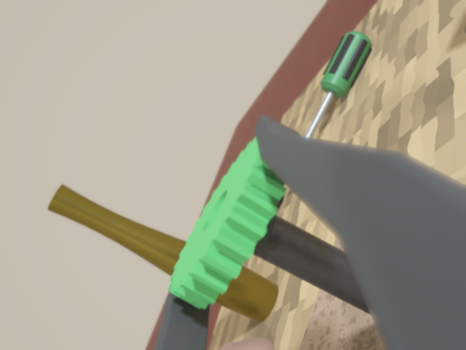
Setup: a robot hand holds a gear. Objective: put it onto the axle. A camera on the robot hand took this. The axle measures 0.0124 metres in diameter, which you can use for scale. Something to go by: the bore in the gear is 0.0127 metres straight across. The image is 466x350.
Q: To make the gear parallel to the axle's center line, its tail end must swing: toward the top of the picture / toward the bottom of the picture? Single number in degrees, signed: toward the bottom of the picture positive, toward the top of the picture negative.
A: 2.9
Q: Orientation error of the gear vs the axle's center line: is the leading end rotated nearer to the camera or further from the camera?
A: Nearer
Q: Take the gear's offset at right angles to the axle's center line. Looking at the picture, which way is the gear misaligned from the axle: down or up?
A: Down
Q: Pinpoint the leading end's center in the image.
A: (243, 227)
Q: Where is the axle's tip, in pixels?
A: (263, 234)
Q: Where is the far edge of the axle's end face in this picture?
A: (258, 231)
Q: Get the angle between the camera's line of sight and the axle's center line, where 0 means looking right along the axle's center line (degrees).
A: 74.2
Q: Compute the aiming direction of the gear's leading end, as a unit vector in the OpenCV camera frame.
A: [0.85, 0.51, 0.13]
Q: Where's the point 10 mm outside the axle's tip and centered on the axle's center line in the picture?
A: (232, 217)
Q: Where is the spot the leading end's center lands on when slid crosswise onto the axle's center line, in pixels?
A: (244, 224)
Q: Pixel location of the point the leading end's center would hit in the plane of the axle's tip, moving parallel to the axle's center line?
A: (262, 237)
